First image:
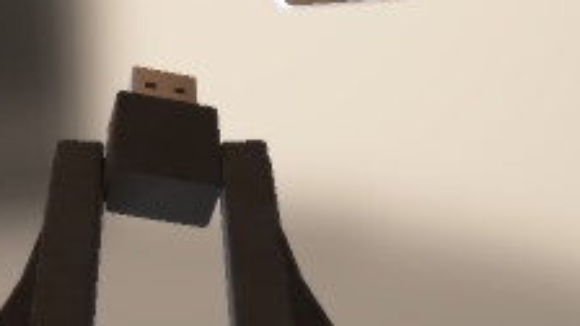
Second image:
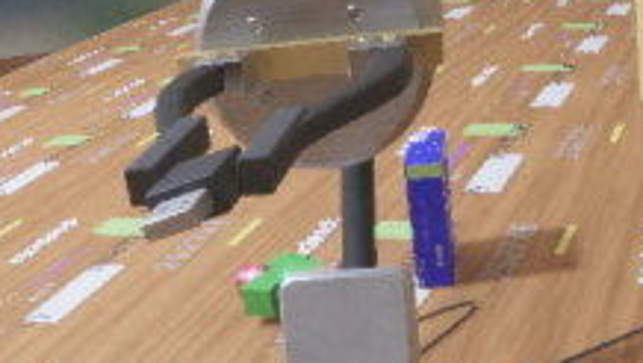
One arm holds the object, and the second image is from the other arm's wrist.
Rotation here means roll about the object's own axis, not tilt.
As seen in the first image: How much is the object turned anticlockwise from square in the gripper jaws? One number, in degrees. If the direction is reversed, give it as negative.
-12.9
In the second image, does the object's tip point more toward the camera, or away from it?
Toward
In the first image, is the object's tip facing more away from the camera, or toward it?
Away
